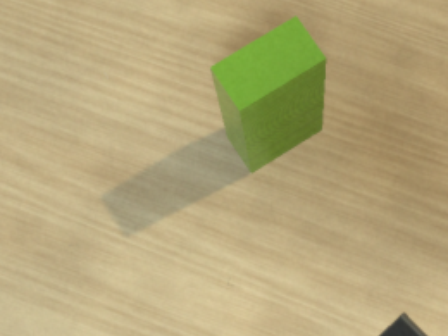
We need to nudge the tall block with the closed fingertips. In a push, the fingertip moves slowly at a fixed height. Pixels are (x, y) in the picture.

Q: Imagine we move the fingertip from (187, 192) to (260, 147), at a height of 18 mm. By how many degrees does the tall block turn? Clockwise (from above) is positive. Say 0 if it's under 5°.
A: -14
